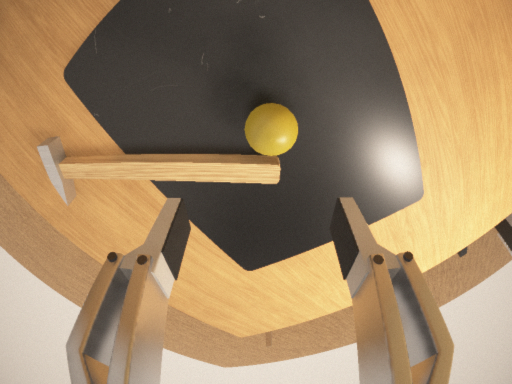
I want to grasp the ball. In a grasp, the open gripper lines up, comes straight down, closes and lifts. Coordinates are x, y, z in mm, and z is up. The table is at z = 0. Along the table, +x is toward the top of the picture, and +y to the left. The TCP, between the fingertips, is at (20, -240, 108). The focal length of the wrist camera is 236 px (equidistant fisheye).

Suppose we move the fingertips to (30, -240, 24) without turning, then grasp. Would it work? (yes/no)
yes

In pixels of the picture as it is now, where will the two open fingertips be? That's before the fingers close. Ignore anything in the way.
(211, 134) and (309, 134)

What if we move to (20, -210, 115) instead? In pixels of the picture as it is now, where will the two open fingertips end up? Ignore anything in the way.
(135, 219) and (279, 222)

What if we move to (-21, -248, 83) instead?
(216, 231) and (323, 231)

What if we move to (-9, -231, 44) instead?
(201, 188) and (297, 187)

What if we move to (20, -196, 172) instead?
(73, 305) and (247, 334)
